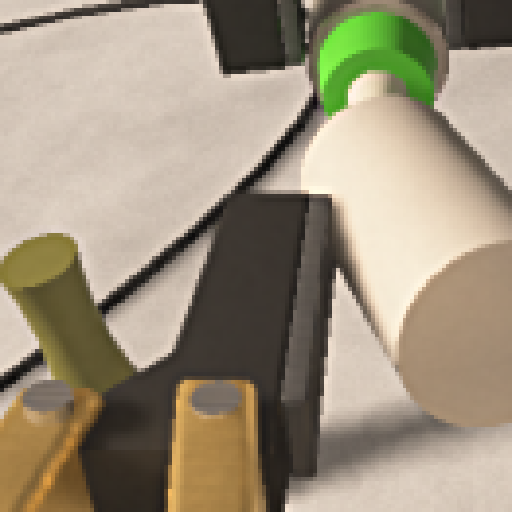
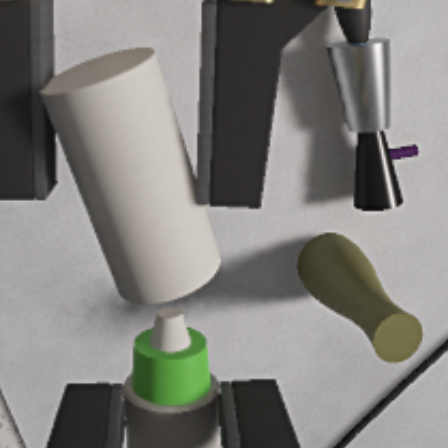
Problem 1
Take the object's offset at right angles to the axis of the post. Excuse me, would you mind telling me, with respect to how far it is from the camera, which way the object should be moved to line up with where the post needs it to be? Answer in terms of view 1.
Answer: Nearer the camera

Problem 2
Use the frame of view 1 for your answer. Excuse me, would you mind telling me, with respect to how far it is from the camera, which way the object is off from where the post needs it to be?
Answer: Too far from the camera

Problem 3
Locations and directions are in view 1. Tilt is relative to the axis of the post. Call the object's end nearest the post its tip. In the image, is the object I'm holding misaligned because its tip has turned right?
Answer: No

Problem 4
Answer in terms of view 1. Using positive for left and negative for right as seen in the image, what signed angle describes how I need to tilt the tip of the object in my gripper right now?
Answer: -15.1°

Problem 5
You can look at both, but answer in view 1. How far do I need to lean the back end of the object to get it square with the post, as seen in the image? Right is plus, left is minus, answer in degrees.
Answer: -15.1°

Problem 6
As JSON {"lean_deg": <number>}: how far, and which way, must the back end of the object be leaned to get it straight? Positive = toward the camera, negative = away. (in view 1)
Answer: {"lean_deg": -7.7}
